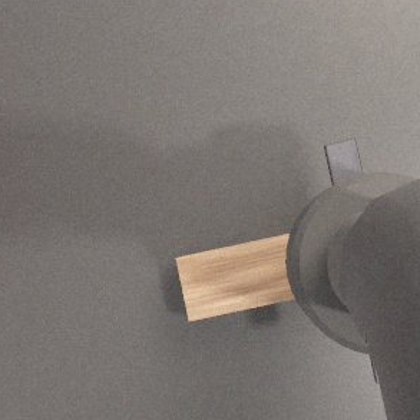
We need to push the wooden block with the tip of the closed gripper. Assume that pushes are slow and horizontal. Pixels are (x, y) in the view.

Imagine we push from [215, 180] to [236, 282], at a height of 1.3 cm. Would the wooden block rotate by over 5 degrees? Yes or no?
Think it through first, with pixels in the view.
In the view, it goes mostly down.
The center of mass is at [247, 274].
The push's line passes left of the center of mass.
Pushing down, left of the center of mass, turns it counterclockwise.
Answer: Yes
